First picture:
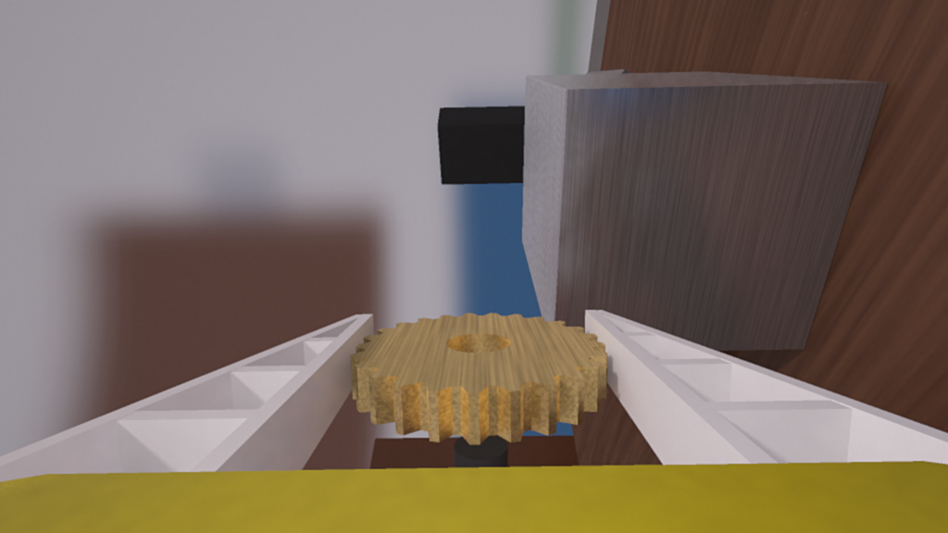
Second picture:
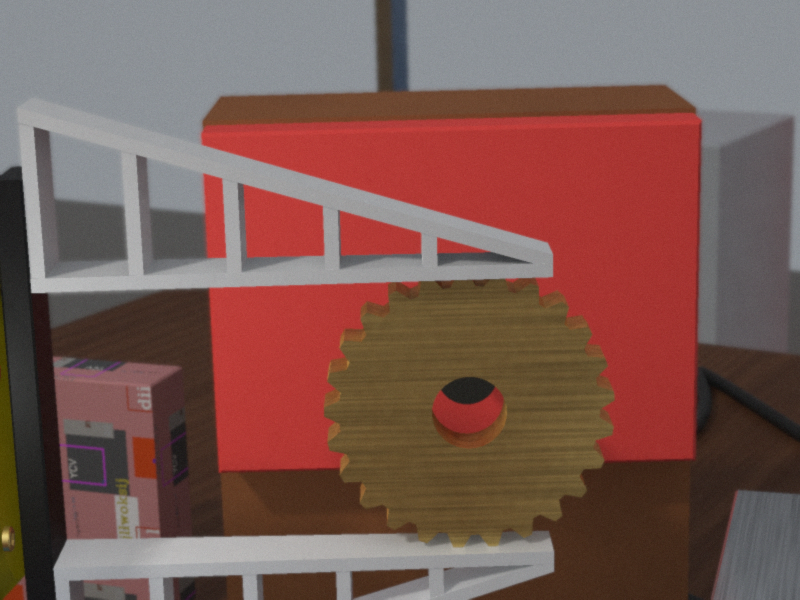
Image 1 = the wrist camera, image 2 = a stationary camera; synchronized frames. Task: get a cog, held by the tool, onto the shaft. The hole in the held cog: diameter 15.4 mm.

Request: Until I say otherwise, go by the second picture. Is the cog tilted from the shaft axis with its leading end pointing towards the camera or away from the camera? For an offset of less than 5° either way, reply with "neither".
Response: neither
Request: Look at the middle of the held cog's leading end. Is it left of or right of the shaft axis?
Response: left
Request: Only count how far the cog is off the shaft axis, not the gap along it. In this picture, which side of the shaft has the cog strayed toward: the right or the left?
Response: It has strayed toward the left.
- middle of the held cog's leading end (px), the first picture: [479, 381]
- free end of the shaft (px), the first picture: [480, 445]
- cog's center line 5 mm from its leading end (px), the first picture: [478, 361]
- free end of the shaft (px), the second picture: [467, 375]
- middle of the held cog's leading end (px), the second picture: [467, 398]
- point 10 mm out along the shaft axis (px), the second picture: [469, 388]
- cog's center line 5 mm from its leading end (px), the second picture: [468, 405]
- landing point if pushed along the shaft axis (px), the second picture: [463, 375]
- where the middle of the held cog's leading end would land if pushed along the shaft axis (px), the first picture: [480, 447]
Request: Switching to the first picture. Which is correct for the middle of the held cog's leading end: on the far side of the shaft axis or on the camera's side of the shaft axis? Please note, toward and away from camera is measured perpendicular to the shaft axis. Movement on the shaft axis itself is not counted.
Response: camera's side
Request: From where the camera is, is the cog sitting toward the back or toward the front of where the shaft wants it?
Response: front
